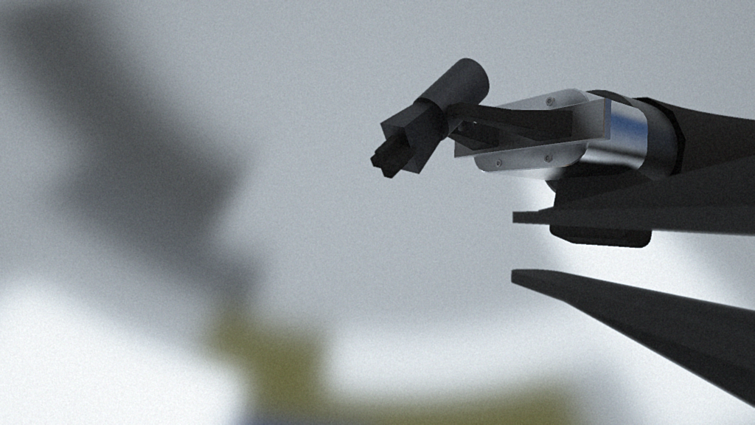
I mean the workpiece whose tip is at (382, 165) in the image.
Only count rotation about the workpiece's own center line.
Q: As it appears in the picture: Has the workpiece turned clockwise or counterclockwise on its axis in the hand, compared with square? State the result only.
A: clockwise

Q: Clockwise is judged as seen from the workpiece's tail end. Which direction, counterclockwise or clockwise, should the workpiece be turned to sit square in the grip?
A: clockwise

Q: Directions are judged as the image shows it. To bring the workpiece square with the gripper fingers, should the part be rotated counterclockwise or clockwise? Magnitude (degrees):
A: counterclockwise, 20°

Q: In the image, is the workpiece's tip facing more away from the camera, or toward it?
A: toward
